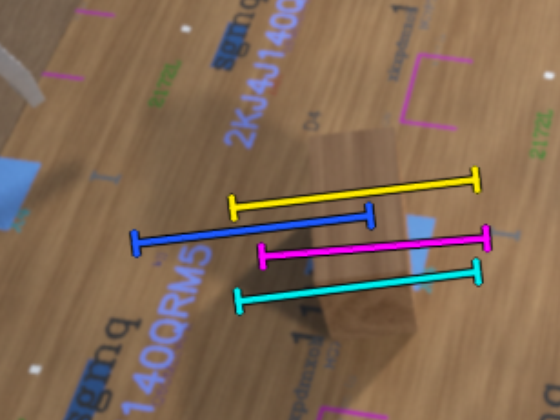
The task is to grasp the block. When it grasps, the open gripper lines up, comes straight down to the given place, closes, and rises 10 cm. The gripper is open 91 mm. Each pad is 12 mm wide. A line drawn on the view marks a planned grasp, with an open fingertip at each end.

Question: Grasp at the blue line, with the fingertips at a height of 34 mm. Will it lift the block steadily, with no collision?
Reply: No
